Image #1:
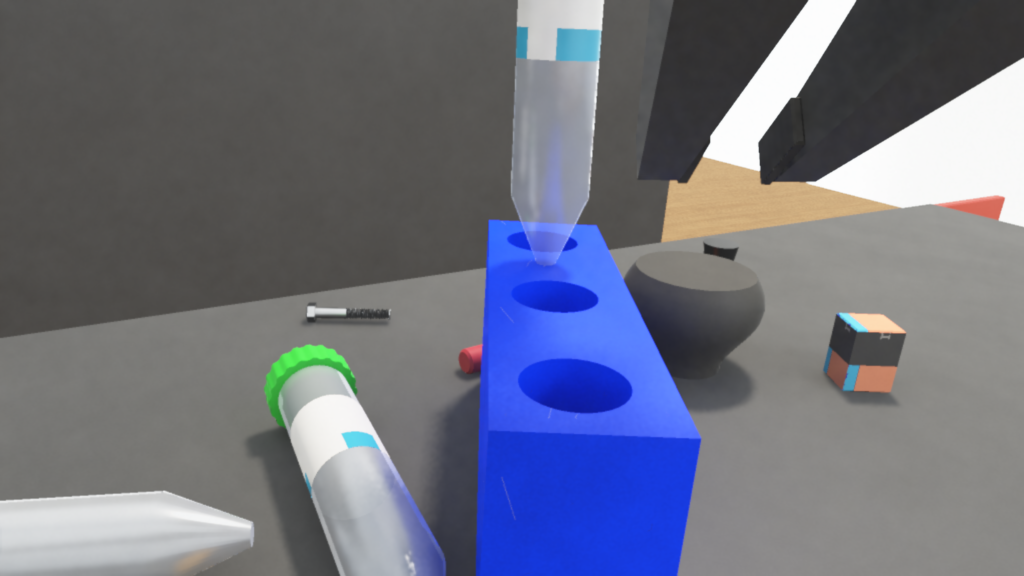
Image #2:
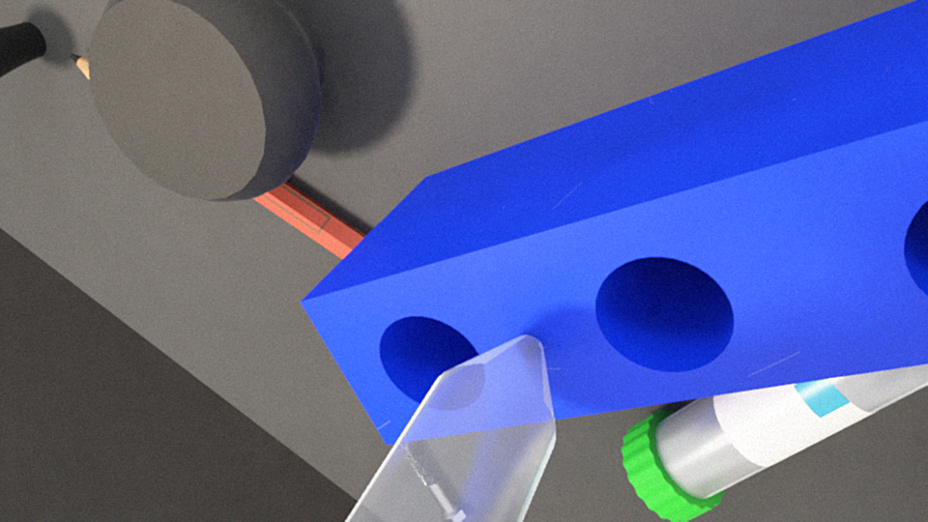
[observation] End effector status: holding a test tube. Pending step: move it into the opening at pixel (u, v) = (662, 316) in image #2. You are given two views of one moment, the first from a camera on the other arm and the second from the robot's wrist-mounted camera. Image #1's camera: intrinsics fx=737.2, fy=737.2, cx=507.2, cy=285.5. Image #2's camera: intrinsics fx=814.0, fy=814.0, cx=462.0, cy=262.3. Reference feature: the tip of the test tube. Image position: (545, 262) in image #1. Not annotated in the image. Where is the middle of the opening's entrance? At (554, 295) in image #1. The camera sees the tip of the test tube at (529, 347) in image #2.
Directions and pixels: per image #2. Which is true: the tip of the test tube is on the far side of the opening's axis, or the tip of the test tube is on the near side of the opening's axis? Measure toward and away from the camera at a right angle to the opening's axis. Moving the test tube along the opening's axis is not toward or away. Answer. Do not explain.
far side

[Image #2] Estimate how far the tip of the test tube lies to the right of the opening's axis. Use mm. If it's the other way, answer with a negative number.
-19.3

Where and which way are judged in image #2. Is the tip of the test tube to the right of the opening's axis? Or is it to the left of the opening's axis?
left

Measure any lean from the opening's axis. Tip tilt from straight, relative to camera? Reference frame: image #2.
1.8° toward the camera.

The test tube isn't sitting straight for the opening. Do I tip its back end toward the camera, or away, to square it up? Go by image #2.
Toward
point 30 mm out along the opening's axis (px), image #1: (564, 184)
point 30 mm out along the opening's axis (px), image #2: (625, 431)
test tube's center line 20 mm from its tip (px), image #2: (492, 417)
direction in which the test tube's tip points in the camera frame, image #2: [0.38, -0.51, 0.77]
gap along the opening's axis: 0.2 mm
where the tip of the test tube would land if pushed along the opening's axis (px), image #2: (529, 346)
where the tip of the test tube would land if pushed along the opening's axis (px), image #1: (545, 263)
